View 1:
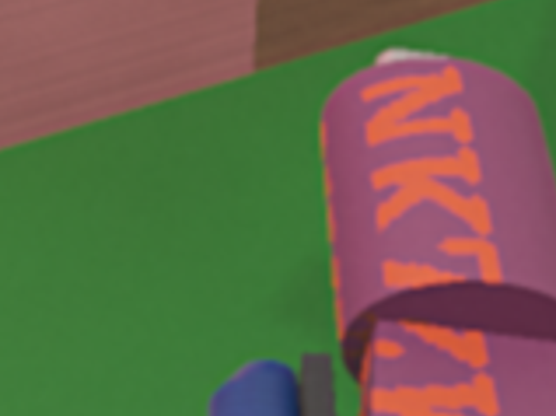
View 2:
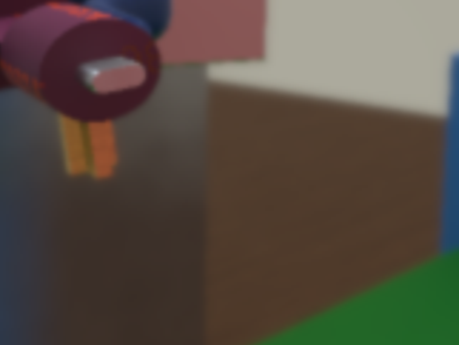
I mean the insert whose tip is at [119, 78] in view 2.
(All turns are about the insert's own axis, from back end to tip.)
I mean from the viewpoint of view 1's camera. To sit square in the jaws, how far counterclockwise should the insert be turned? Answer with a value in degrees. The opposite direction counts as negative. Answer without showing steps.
7.9
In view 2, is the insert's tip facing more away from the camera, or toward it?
Toward
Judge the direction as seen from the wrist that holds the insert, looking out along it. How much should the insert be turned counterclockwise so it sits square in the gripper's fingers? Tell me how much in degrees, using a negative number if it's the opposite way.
7.9
